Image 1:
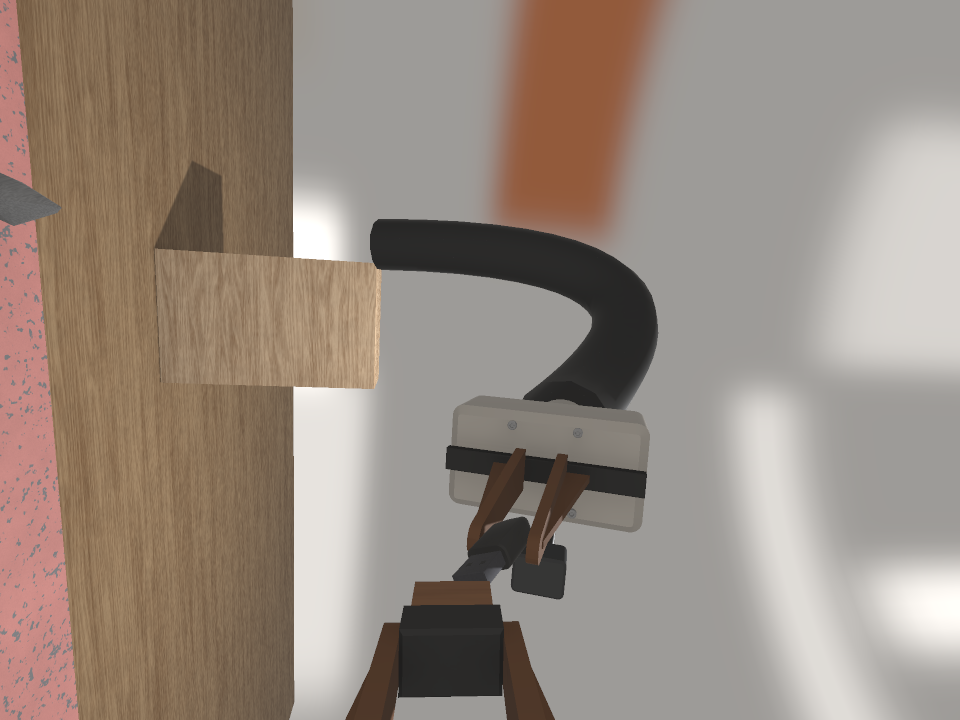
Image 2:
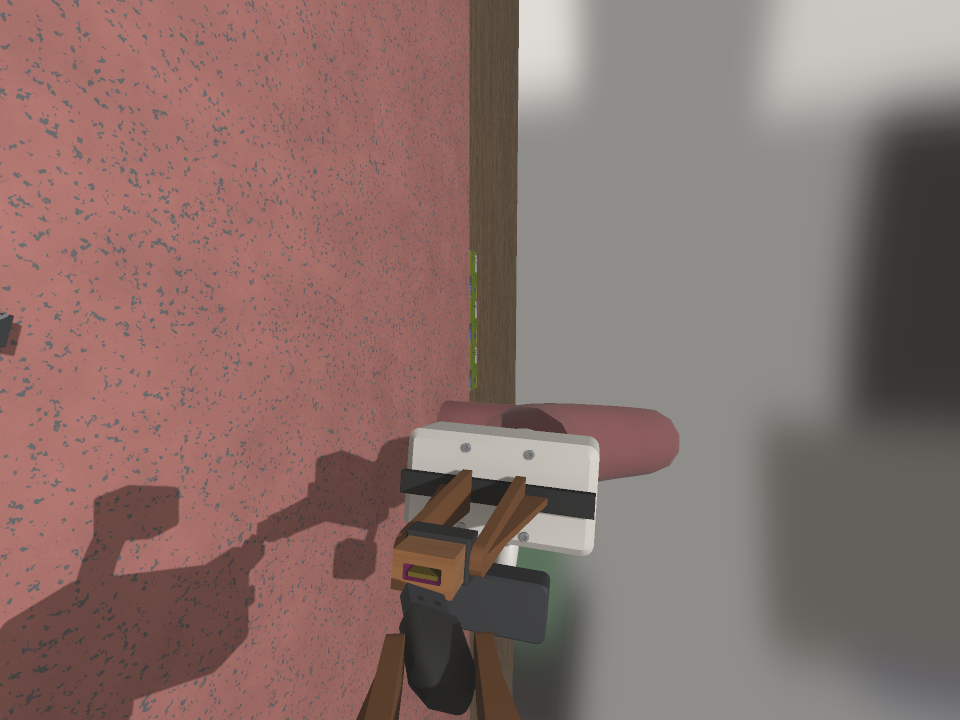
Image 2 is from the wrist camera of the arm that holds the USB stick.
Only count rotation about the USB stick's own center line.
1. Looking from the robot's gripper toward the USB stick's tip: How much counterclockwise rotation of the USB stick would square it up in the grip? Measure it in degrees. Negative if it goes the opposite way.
27
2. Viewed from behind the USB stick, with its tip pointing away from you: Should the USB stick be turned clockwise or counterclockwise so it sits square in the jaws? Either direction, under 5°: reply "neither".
Counterclockwise
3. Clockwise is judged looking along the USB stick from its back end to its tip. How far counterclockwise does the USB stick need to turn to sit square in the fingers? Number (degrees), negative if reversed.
27
